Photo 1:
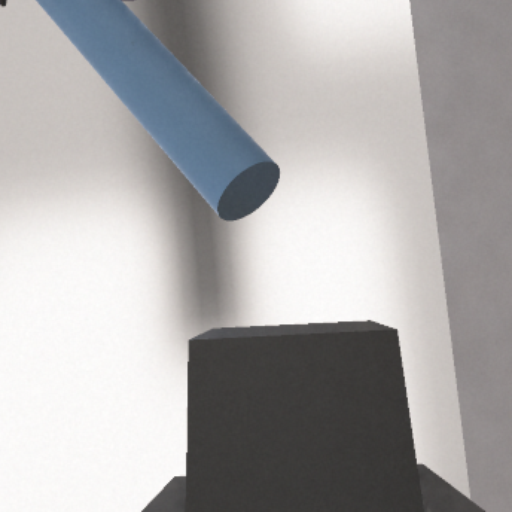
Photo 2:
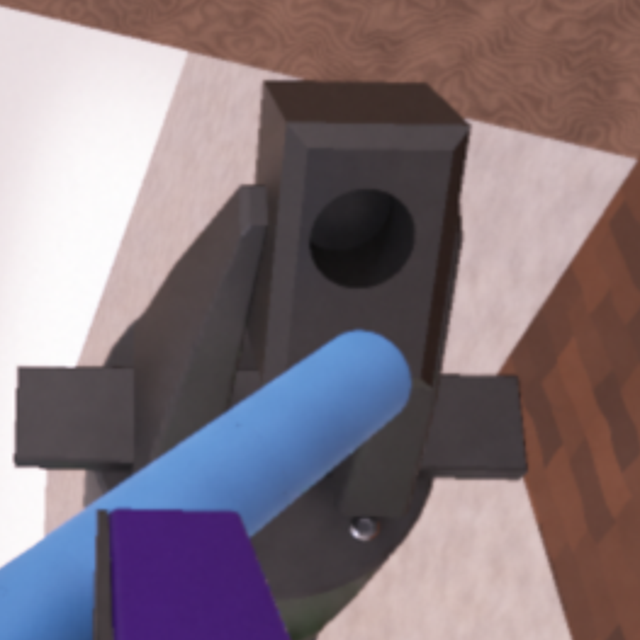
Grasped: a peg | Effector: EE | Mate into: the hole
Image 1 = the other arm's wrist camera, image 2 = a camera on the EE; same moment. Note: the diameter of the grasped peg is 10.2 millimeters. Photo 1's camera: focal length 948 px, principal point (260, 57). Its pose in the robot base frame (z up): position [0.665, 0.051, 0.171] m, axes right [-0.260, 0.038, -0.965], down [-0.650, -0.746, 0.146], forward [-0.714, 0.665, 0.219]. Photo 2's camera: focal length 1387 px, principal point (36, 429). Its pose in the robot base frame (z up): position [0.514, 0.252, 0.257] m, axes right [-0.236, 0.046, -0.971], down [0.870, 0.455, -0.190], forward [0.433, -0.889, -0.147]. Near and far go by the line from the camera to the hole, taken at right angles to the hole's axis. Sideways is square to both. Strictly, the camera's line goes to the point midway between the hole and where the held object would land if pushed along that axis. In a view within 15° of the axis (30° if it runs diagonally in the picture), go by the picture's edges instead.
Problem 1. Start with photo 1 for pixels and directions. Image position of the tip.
(249, 191)
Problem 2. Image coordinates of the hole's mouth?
(286, 395)
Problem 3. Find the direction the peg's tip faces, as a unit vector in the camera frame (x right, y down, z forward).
[0.59, 0.57, -0.57]
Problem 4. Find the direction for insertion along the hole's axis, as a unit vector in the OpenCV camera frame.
[0.04, 0.73, -0.68]
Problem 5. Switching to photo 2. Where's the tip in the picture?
(364, 377)
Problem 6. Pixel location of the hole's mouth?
(362, 239)
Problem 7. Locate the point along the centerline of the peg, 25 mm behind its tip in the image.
(252, 461)
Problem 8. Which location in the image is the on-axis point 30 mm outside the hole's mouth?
(416, 334)
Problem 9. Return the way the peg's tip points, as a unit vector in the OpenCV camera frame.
[0.58, -0.34, 0.74]
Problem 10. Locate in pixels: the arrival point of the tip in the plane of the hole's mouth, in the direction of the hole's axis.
(327, 295)
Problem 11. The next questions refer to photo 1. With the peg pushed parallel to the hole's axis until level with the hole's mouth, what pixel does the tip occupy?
(255, 370)
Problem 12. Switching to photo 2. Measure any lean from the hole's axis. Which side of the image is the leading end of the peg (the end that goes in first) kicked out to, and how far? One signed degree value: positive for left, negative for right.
-28°
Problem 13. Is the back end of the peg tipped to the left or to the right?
left
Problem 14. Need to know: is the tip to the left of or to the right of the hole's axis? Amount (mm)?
6.6 mm left
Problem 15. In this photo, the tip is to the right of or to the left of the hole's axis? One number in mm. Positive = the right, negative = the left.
-6.6
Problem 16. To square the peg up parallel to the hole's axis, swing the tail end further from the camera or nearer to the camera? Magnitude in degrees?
20° further
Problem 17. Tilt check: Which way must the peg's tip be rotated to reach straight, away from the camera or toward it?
The tip must be rotated 20° toward the camera.
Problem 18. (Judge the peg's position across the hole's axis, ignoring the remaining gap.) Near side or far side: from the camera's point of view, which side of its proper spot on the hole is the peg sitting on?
Far side
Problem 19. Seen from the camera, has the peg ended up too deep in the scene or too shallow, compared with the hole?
Too deep
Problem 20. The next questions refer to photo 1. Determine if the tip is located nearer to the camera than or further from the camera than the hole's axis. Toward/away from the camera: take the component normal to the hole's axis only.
Nearer
